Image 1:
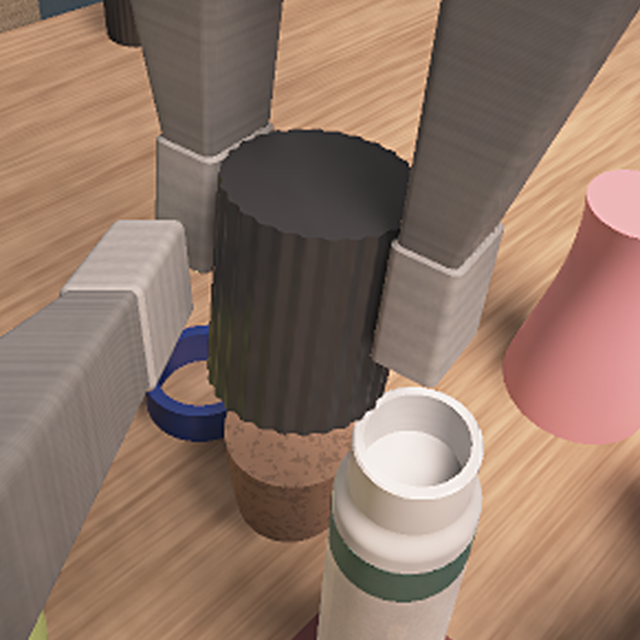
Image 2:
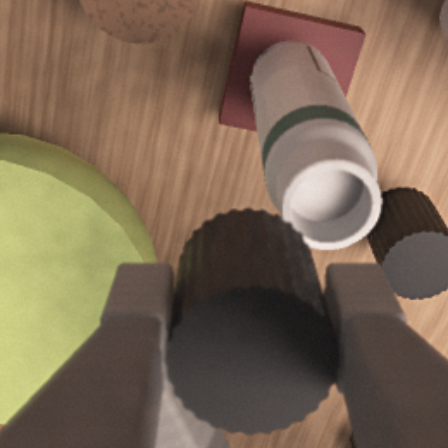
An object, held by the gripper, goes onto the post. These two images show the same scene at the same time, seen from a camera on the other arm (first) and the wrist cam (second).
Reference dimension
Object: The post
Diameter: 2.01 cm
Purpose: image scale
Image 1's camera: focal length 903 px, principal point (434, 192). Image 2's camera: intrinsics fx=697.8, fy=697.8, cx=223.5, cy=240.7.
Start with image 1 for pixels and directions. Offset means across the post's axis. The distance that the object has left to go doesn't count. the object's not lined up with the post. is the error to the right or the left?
to the left
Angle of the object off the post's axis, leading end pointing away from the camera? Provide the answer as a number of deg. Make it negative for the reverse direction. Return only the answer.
-7
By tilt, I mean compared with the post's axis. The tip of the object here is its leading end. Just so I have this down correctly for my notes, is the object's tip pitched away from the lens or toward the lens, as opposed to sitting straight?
Toward
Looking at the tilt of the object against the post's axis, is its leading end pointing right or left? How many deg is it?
left, 3°
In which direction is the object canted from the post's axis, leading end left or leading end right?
left
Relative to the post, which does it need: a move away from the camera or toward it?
toward
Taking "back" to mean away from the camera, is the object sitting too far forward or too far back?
too far back
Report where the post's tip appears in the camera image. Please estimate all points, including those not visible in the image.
(418, 438)
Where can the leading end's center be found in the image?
(299, 367)
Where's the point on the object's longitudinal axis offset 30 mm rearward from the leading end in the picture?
(322, 191)
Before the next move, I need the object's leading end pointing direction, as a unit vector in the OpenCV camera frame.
[-0.18, 0.83, 0.53]
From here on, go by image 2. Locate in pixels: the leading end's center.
(246, 271)
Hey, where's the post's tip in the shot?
(331, 207)
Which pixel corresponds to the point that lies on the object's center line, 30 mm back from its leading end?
(252, 356)
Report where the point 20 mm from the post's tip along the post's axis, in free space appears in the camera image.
(347, 259)
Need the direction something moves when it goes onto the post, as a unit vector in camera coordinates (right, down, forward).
[-0.01, -0.50, 0.87]
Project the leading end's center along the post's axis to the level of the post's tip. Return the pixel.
(243, 239)
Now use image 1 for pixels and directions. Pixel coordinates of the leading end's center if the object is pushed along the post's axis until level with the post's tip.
(296, 419)
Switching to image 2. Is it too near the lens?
No
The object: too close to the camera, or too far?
Too far
